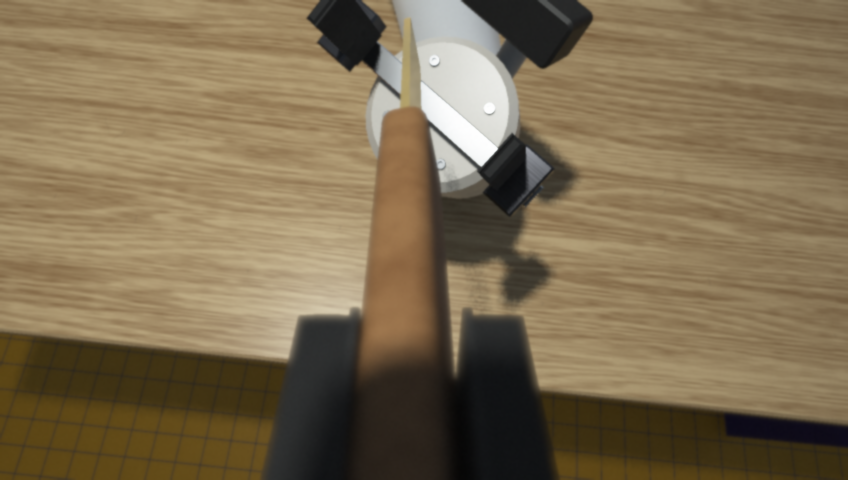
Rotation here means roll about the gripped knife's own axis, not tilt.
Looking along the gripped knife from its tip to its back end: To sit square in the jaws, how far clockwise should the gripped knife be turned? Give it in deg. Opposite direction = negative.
-12

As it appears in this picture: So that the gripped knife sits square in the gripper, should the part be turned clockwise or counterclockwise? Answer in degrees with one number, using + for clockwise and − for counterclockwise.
12
